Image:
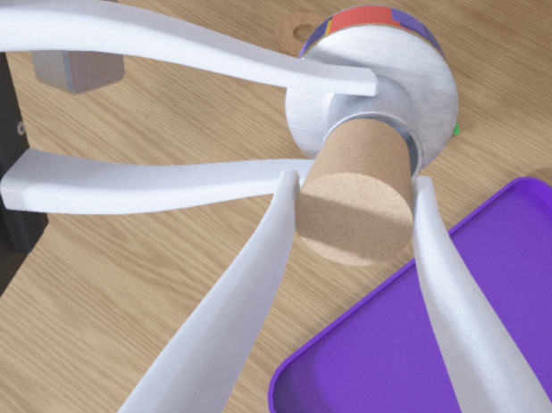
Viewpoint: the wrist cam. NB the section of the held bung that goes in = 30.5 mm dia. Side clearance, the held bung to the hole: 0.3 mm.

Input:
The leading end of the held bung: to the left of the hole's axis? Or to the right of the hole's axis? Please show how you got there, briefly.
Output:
Leading end at (366, 156), hole at (371, 159)
Gap along the axis ≈ 4.3 mm
Pushed straight in, it lands at (366, 149)
Its miss has a component of 5.1 px left
Scale that way ≈ 3.03 px/mm
Offset = 5.1 / 3.03 = 1.7 mm
Answer: left
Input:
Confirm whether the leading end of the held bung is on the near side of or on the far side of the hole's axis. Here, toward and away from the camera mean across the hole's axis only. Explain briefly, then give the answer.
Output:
Leading end at (366, 156), hole at (371, 159)
Gap along the axis ≈ 4.3 mm
Pushed straight in, it lands at (366, 149)
Its miss has a component of 9.6 px to the near side
Scale that way ≈ 2.61 px/mm
Offset = 9.6 / 2.61 = 3.7 mm
Answer: near side
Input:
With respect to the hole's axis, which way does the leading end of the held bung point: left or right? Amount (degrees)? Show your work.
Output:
Leading end at (366, 156)
30 mm back along its center line: (353, 217)
If it were straight, that would be at (365, 213)
The difference has a component of 12.6 px left
At about 3.74 px/mm, that's 12.6 / 3.74 = 3.4 mm
Its rear end leans asin(3.4 / 30) = 7° that way, so its leading end points right
Answer: 7° right
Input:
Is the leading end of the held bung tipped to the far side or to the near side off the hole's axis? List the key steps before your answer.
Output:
Leading end at (366, 156)
30 mm back along its center line: (353, 217)
If it were straight, that would be at (365, 213)
The difference has a component of 4.6 px to the far side
At about 2.98 px/mm, that's 4.6 / 2.98 = 1.5 mm
Its rear end leans asin(1.5 / 30) = 3° that way, so its leading end points to the near side
Answer: near side
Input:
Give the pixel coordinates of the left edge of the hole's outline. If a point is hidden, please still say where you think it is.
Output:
(325, 158)
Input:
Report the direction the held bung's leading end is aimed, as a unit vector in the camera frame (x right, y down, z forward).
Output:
[0.14, -0.57, 0.81]
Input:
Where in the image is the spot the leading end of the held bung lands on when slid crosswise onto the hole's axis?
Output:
(371, 165)
